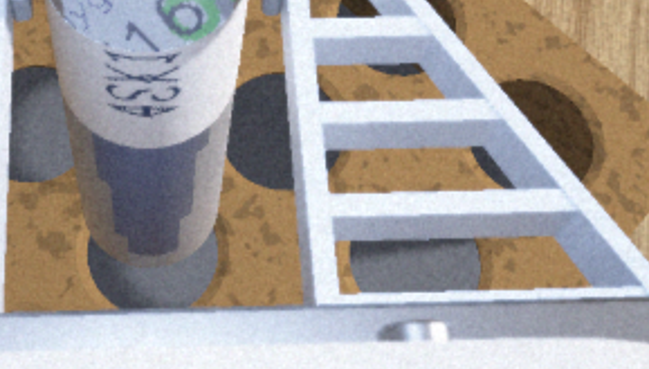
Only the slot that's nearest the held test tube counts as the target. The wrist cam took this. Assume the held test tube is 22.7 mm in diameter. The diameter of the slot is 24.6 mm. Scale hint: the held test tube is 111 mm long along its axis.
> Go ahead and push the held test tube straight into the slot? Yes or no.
Yes. It's lined up and straight, so guide it straight in.
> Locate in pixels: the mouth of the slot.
(152, 248)
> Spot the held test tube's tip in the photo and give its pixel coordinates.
(150, 200)
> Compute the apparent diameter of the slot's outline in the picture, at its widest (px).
132
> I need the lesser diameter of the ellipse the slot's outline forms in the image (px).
131
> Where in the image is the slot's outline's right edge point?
(218, 247)
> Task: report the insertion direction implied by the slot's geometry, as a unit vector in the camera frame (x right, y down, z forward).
[0.00, 0.51, 0.86]
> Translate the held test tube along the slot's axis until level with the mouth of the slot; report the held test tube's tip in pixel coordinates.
(151, 248)
